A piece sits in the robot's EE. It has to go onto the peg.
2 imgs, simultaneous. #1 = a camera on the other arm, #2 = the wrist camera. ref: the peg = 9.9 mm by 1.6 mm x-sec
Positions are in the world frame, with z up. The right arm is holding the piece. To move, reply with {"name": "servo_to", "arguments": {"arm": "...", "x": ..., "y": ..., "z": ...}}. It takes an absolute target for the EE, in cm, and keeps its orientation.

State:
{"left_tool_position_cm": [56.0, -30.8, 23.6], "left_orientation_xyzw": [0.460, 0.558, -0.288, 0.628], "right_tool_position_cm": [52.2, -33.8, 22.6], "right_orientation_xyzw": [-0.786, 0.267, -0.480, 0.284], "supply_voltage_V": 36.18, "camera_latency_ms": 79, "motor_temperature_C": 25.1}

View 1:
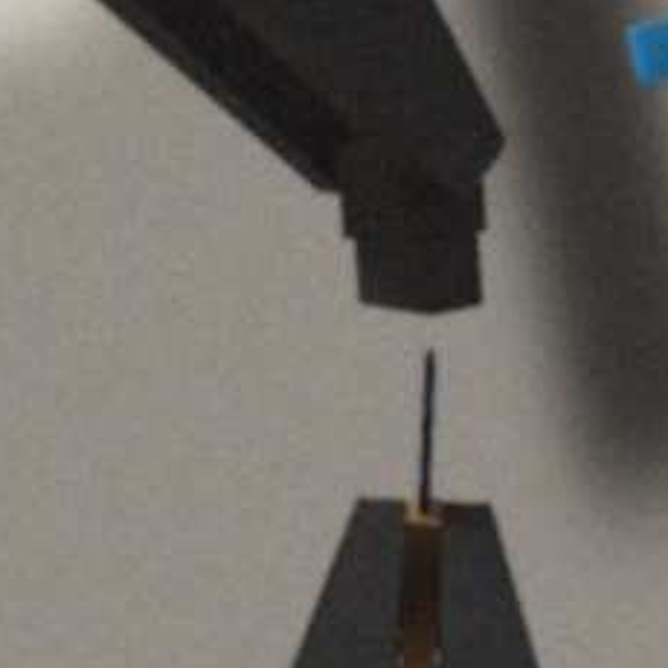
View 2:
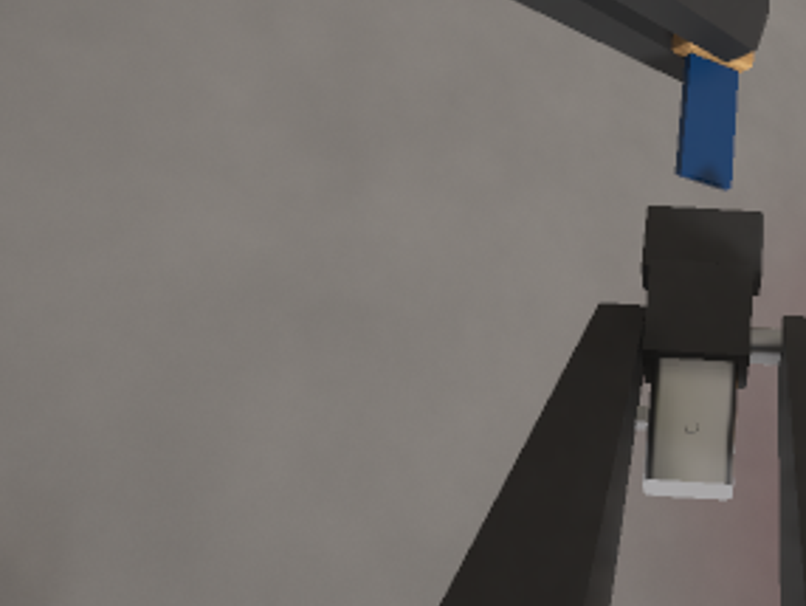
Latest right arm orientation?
[-0.786, 0.267, -0.480, 0.284]
